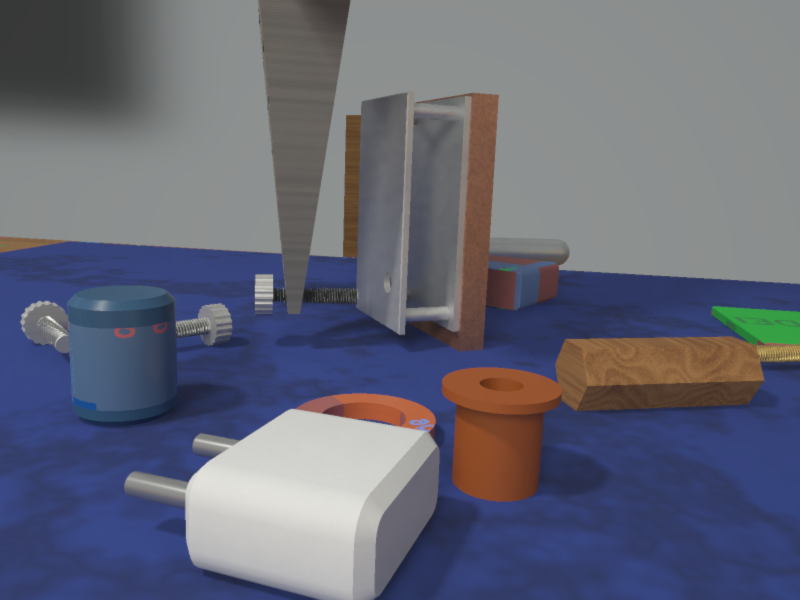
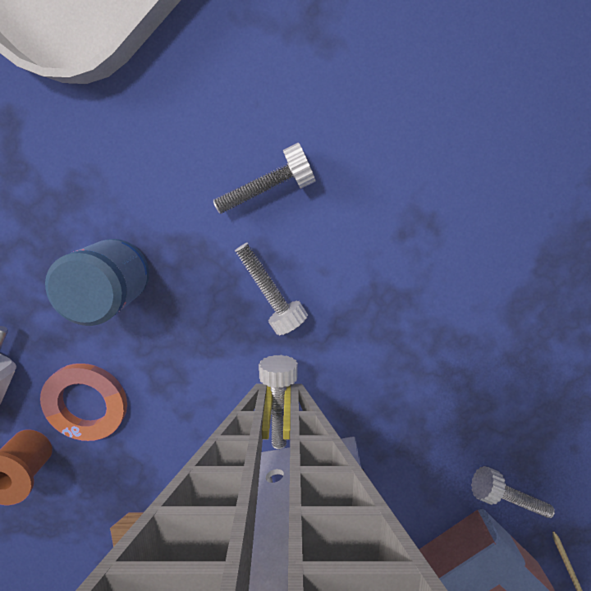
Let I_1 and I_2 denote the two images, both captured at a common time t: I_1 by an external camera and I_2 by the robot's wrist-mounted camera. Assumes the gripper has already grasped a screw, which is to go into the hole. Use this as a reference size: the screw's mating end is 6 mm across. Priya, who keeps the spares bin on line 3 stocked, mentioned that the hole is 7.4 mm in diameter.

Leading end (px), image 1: [357, 296]
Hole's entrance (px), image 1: [387, 282]
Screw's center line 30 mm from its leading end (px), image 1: [272, 295]
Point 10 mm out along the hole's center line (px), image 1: [361, 283]
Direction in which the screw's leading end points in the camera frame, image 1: [0.98, 0.01, 0.19]
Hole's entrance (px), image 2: [274, 475]
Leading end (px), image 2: [279, 444]
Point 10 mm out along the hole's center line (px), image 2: [269, 454]
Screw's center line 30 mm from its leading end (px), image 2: [278, 377]
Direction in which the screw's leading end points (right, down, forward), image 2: [0.00, 0.95, 0.30]
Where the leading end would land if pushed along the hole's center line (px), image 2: [284, 464]
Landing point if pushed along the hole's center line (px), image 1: [383, 295]
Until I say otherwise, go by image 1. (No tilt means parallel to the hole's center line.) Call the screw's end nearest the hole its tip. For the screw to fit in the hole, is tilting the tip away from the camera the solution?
Yes
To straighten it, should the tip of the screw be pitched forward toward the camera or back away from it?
The tip should be pitched back away from the camera.
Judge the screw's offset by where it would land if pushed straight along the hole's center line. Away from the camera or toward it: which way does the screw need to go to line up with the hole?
toward
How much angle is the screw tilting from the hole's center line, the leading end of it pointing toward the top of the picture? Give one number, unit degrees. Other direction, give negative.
-3
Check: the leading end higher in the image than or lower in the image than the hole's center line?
Lower
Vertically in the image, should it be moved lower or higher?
Higher
